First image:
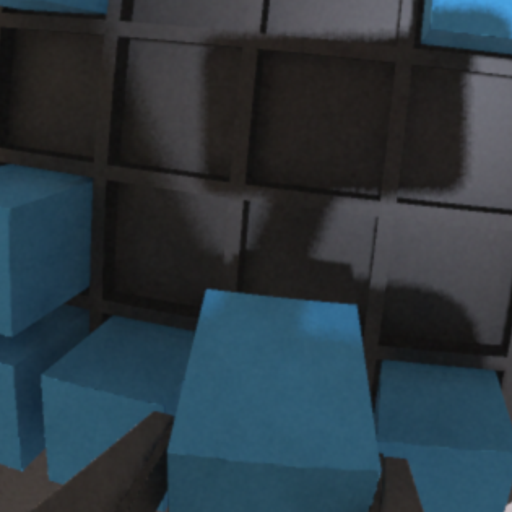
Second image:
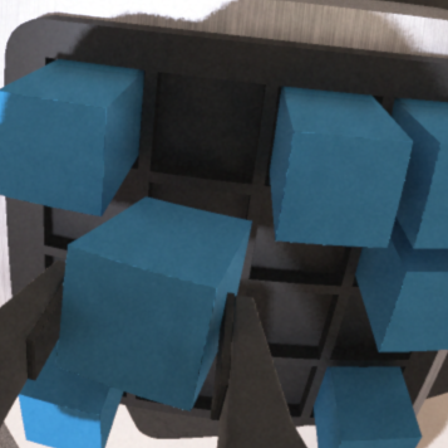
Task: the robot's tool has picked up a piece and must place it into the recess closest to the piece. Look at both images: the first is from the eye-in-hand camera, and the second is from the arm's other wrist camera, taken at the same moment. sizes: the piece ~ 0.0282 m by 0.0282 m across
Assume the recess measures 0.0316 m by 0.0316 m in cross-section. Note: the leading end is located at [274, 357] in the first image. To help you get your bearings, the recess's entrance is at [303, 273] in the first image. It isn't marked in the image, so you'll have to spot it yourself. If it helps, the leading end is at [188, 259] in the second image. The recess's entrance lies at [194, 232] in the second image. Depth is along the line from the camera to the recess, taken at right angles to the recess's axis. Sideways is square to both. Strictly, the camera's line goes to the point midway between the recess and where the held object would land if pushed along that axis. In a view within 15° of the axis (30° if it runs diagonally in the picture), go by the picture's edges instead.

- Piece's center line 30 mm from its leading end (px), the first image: [269, 465]
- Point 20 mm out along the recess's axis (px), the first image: [290, 301]
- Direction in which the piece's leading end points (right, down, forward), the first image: [-0.05, -0.26, 0.96]
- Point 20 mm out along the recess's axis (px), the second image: [187, 266]
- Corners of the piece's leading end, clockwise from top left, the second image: [146, 196], [252, 221], [231, 317], [131, 291]
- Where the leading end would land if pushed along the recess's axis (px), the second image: [199, 208]
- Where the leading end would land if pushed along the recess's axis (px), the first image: [296, 308]
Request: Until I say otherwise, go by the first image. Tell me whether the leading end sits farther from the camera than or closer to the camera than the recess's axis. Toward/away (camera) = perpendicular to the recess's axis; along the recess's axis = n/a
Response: Farther
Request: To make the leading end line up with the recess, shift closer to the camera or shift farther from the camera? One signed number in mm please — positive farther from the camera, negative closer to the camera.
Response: -8.7
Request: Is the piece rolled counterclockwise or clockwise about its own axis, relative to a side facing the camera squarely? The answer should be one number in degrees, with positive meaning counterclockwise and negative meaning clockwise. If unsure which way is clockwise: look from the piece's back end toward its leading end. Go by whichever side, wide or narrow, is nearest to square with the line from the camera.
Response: -3
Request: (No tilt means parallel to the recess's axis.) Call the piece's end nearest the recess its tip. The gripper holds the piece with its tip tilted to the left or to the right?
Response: The tip is tilted to the left.
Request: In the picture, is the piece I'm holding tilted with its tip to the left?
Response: Yes
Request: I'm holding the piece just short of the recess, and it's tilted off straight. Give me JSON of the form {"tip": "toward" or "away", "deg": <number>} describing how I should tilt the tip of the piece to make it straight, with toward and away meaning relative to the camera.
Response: {"tip": "away", "deg": 8}
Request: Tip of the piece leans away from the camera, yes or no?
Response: No
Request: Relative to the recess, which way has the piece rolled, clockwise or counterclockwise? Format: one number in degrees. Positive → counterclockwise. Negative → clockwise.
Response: -2
